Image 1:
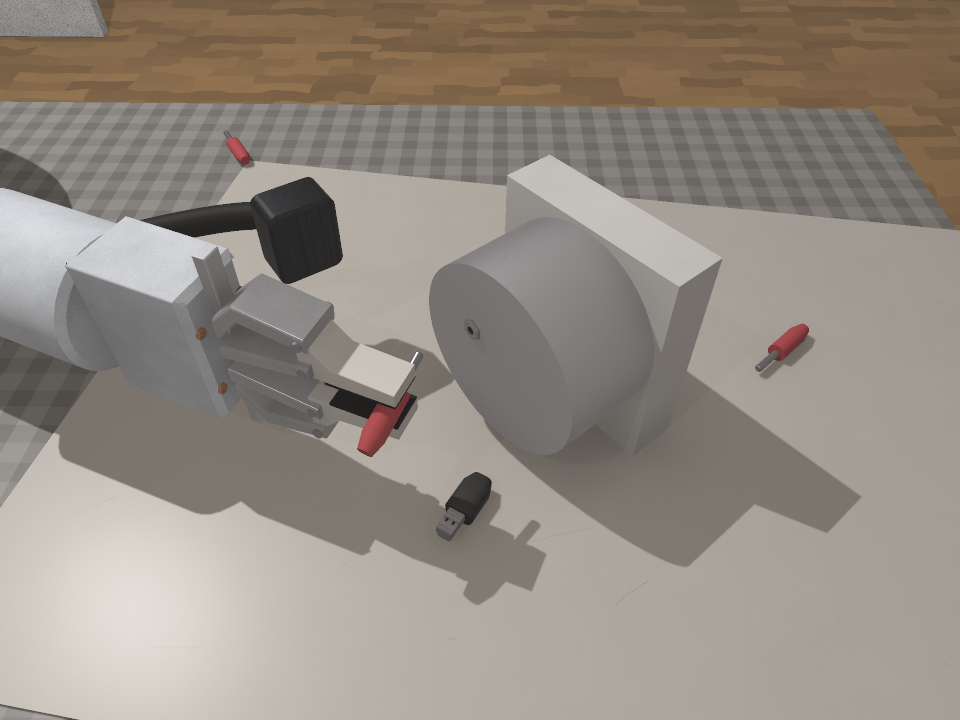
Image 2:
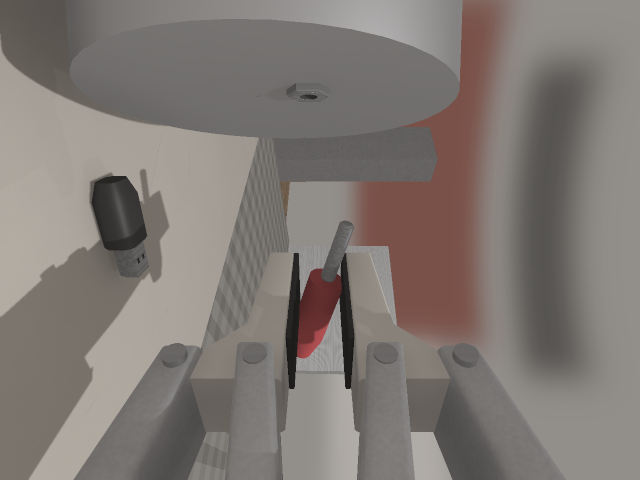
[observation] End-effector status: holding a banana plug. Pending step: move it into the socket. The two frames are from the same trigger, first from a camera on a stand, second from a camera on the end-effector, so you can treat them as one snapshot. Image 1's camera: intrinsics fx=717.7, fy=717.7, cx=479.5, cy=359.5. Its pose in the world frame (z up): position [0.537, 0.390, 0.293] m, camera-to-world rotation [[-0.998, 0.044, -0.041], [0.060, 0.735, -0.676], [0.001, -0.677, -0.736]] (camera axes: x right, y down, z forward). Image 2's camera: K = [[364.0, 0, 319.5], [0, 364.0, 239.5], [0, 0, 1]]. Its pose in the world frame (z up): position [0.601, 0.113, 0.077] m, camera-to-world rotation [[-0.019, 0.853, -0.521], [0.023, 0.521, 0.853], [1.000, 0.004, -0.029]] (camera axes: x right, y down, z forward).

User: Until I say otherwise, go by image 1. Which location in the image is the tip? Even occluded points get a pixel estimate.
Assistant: [419, 353]
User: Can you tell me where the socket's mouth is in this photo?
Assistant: [470, 330]
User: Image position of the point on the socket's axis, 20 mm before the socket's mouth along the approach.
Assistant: [434, 352]
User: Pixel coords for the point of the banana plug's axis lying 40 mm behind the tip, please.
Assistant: [372, 438]
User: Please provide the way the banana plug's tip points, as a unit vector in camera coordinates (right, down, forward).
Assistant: [0.43, -0.83, 0.36]
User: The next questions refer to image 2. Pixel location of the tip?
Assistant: [347, 223]
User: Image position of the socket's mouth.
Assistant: [308, 97]
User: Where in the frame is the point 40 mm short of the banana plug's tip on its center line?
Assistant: [306, 336]
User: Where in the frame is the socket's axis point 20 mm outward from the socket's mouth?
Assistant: [308, 182]
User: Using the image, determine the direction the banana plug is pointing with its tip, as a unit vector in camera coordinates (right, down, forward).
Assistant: [0.28, -0.84, -0.47]
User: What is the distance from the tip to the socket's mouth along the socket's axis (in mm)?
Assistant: 29.9 mm
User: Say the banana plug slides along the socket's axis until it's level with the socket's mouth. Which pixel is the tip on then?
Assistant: [348, 101]
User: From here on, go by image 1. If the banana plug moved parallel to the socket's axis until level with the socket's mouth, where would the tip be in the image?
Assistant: [476, 319]
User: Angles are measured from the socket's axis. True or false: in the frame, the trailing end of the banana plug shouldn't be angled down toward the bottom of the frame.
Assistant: True
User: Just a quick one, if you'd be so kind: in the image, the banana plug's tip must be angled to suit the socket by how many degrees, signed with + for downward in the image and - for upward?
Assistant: +29°
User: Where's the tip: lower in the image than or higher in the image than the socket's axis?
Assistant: Higher
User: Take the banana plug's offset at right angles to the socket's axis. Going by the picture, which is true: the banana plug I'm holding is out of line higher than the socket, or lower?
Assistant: higher
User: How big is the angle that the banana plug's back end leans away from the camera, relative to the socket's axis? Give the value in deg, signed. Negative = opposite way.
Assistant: 0
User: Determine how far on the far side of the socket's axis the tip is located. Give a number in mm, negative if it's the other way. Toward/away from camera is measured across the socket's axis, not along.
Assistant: -10.1
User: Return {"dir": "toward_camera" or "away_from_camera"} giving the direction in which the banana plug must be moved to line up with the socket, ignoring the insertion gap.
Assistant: {"dir": "away_from_camera"}
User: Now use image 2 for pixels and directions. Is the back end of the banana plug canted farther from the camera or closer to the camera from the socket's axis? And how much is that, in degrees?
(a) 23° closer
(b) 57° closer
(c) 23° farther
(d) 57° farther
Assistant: c
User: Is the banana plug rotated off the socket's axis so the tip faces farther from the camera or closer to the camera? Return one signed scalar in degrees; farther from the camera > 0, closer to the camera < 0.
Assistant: -23
